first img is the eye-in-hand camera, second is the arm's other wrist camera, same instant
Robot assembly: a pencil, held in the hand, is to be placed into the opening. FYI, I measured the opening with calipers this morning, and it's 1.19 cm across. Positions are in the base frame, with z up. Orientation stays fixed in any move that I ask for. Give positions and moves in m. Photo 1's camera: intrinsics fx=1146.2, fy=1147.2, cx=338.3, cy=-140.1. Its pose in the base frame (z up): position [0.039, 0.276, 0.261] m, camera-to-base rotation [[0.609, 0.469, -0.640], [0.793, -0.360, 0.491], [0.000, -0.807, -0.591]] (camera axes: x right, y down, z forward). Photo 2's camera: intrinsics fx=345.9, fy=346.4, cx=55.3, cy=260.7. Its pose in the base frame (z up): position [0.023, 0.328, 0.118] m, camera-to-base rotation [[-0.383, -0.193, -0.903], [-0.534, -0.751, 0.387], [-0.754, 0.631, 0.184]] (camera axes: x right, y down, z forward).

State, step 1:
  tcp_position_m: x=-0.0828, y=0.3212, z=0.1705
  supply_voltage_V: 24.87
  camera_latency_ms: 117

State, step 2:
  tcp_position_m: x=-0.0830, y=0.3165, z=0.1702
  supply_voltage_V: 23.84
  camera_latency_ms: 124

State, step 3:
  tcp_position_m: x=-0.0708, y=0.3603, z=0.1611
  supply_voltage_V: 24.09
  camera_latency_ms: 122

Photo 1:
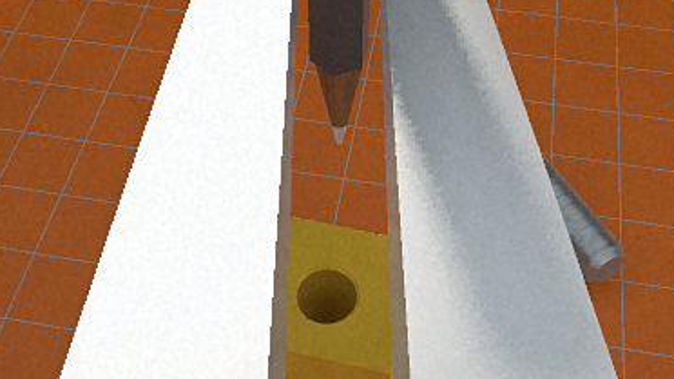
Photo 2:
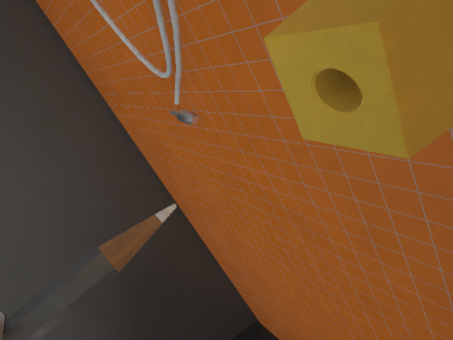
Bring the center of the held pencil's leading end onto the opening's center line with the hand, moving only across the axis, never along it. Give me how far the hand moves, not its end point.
x=0.0002, y=-0.0032, z=0.0000
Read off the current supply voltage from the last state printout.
24.09 V
